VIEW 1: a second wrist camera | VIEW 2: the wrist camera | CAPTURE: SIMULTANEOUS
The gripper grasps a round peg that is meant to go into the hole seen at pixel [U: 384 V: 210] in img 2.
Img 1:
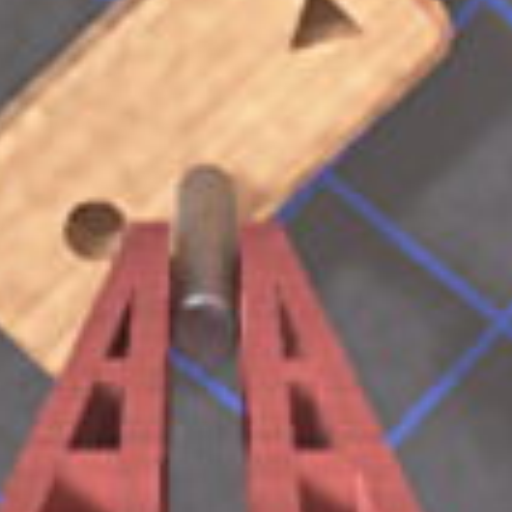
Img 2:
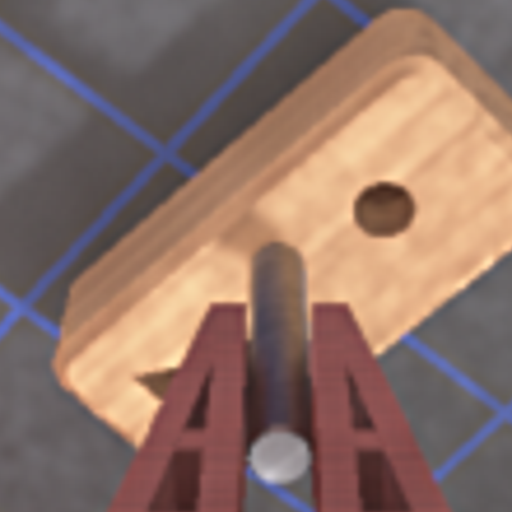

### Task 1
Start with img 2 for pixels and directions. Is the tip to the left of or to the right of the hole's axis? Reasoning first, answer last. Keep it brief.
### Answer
Tip at (277, 265), hole at (384, 210)
Gap along the axis ≈ 2.5 mm
Pushed straight in, it lands at (277, 253)
Its miss has a component of 109.2 px left
Scale that way ≈ 9.23 px/mm
Offset = 109.2 / 9.23 = 11.8 mm
Answer: left

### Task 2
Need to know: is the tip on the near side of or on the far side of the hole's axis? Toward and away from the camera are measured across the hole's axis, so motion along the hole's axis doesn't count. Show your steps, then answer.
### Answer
Img 2: tip at (277, 265), hole at (384, 210)
Img 1: tip at (206, 189), hole at (96, 230)
Let g be the gap along the axis, d the offset away from img 2's camera, and s the offset to the right in img 2
s ≈ -11.8 mm
In img 2 it looks 4.4 mm out along the axis: 0.48 g + 0.88 d + 0.06 s = 4.4
In img 1 it looks -5.9 mm out along the axis: 0.36 g - 0.9 d + 0.23 s = -5.9
Solving: g = 2.4 mm, d = 4.5 mm
Answer: far side

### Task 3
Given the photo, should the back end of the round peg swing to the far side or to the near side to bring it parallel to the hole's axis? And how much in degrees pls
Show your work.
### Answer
Tip at (277, 265)
30 mm back along its center line: (279, 433)
If it were straight, that would be at (277, 436)
The difference has a component of 2.2 px to the near side
At about 9.32 px/mm, that's 2.2 / 9.32 = 0.2 mm
Its back end leans asin(0.2 / 30) = 0° that way
Answer: 0°
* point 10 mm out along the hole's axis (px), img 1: (89, 268)
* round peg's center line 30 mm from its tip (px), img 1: (205, 314)
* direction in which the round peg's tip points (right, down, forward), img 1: [0.02, -0.17, 0.99]
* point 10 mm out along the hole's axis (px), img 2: (390, 257)
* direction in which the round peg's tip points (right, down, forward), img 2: [-0.01, -0.35, 0.94]
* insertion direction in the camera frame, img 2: [0.00, -0.36, 0.93]
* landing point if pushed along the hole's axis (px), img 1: (205, 181)

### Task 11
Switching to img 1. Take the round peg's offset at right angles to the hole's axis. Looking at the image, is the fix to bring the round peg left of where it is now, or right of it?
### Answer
The fix is to bring it left.

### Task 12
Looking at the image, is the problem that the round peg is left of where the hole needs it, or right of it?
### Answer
It's right of it.
